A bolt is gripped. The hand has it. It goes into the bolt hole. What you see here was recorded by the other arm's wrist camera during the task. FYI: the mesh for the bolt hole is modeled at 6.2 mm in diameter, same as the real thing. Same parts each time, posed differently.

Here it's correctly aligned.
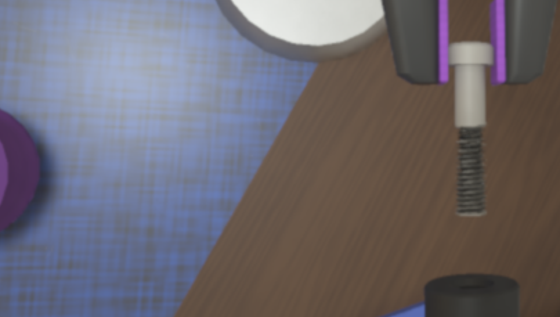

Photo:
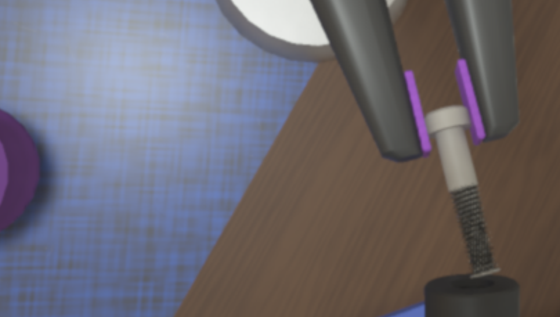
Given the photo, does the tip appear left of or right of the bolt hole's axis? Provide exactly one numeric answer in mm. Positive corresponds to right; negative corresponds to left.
2.5
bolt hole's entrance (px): (471, 283)

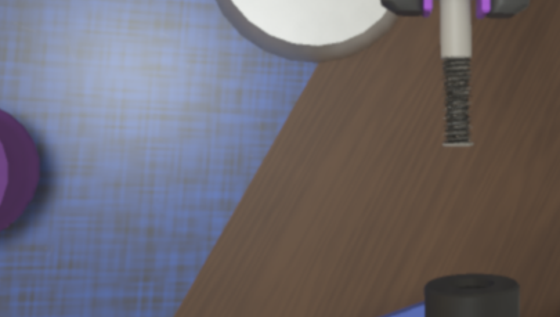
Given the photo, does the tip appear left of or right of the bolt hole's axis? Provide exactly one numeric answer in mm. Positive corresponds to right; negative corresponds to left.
-2.4
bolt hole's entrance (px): (471, 283)

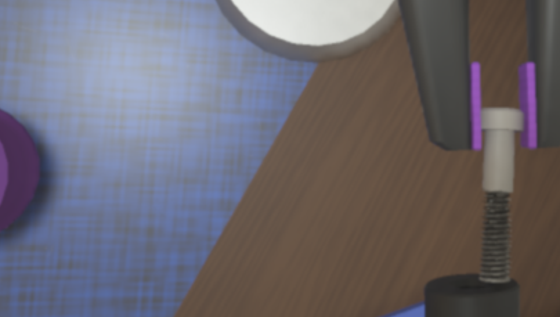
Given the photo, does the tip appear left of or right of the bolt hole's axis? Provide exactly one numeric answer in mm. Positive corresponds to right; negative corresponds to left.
4.3
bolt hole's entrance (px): (471, 283)

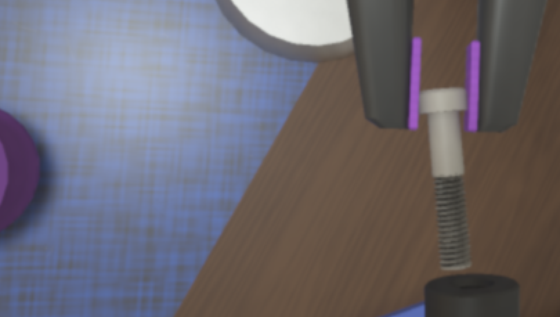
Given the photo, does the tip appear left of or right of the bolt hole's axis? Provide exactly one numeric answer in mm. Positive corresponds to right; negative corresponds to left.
-2.9
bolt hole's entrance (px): (471, 283)

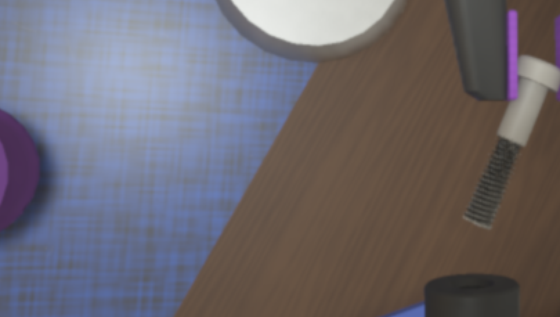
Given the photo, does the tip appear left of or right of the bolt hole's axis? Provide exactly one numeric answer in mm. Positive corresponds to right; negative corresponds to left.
1.0
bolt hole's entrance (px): (471, 283)

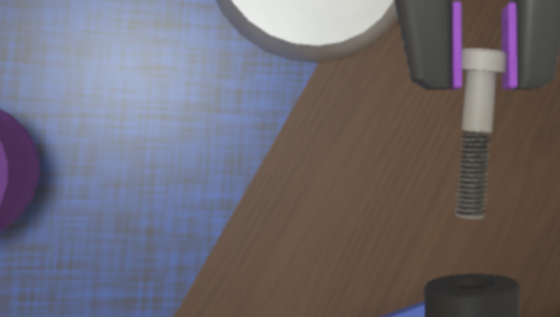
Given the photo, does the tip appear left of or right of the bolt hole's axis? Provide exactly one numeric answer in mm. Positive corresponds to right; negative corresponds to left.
-0.3
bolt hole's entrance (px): (471, 283)

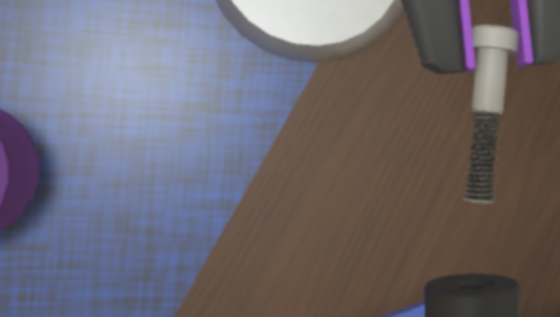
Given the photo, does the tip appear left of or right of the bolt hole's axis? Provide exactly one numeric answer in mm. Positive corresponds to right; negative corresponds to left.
1.4
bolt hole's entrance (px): (471, 283)
